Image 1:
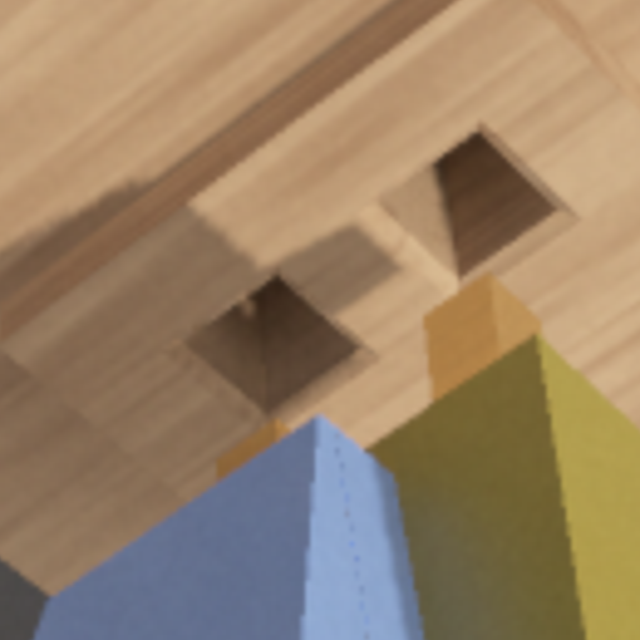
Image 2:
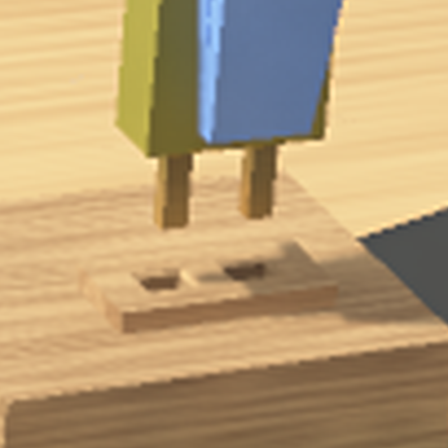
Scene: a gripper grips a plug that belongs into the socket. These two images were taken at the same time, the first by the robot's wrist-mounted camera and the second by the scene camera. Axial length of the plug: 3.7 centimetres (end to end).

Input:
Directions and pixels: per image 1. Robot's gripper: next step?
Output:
It's lined up and straight, so slide it straight in.
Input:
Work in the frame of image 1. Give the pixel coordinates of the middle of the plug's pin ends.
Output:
(375, 391)
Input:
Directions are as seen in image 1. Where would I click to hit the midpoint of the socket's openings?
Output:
(368, 286)
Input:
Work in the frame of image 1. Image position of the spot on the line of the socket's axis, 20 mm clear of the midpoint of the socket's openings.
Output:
(393, 584)
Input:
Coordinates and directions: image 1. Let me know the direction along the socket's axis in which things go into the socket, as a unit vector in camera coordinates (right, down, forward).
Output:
[-0.01, -0.59, 0.81]
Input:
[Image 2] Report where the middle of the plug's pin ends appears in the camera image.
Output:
(212, 219)
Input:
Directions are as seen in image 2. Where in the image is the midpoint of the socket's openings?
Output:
(208, 274)
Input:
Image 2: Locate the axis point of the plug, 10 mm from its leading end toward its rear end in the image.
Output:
(218, 150)
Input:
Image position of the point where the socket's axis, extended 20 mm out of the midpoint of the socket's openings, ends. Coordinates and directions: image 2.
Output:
(220, 137)
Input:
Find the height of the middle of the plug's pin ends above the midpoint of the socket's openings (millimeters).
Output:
8.2 mm
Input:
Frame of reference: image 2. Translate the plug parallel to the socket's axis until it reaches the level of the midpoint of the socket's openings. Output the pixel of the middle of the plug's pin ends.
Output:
(208, 275)
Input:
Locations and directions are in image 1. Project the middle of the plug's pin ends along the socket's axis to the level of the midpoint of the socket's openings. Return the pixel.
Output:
(366, 278)
